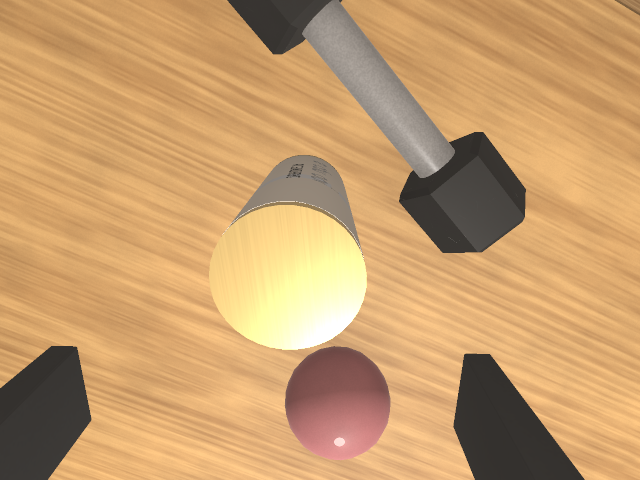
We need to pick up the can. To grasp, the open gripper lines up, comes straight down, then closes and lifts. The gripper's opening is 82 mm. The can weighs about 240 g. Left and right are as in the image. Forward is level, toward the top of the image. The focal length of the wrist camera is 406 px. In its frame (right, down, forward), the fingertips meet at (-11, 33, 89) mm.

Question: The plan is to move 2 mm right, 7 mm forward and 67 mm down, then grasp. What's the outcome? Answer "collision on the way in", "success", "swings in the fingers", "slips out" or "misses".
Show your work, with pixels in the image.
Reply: Open fingertips: (186, 251) and (407, 255)
Their height above the table: 118 mm
Way in: clear.
The fingers overlap it by 16 mm from their tips.
Width at the pads: 52 mm
Once gripped, the pads press on it head-on.
Weight: about 240 g
Center of mass: (298, 225), 4 mm horizontally from the middle of where it's gripped
The pads can hold that.
Answer: success

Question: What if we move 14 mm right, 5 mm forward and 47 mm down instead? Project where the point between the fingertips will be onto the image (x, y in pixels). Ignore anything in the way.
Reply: (330, 280)

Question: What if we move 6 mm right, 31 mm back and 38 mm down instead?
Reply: (306, 390)

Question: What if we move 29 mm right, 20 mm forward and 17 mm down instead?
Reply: (397, 272)

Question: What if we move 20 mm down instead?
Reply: (280, 339)

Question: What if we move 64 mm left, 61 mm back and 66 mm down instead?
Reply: (144, 403)

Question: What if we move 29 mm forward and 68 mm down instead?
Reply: (291, 193)

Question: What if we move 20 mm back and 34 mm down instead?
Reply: (286, 368)
